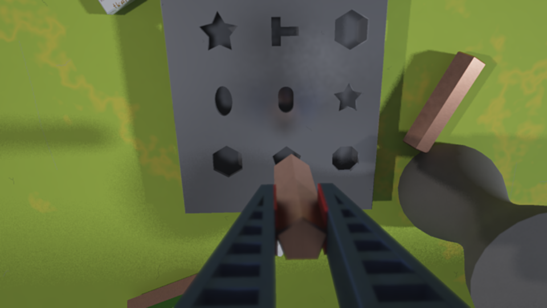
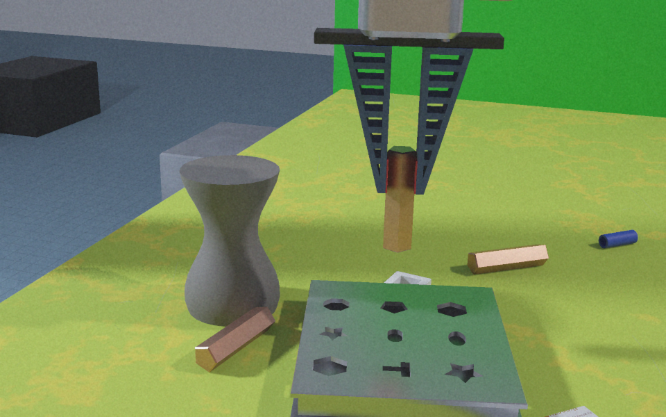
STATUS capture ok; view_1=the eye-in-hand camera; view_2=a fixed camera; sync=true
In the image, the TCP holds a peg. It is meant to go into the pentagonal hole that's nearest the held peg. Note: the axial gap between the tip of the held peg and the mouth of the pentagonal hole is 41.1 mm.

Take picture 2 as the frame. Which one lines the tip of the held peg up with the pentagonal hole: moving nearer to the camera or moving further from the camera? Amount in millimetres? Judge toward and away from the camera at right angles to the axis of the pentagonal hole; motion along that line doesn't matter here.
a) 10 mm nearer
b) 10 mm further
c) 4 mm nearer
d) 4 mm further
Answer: b
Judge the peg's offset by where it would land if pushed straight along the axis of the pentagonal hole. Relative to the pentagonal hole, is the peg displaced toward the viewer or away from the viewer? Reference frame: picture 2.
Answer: Toward the viewer
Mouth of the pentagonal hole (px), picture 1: x=286, y=160
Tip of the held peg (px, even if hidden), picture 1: x=291, y=170
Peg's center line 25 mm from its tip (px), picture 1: x=295, y=195
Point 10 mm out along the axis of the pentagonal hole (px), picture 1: x=287, y=166
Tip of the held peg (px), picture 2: x=396, y=247
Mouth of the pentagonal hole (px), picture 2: x=393, y=306
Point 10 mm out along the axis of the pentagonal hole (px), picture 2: x=394, y=291
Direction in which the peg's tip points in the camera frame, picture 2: [-0.02, 0.94, 0.34]
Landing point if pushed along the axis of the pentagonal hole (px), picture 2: x=393, y=314
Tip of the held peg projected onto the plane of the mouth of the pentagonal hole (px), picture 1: x=287, y=143
